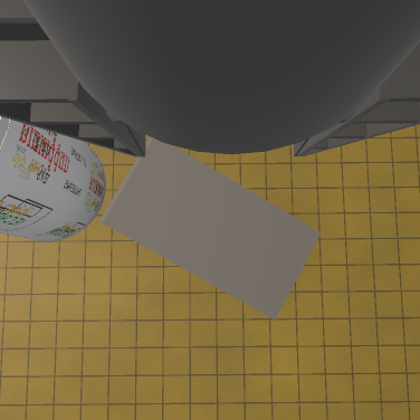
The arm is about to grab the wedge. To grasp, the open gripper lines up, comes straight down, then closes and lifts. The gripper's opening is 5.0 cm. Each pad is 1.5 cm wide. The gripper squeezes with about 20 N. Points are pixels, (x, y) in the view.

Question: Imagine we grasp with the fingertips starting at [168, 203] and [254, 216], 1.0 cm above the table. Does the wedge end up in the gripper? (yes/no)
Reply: no
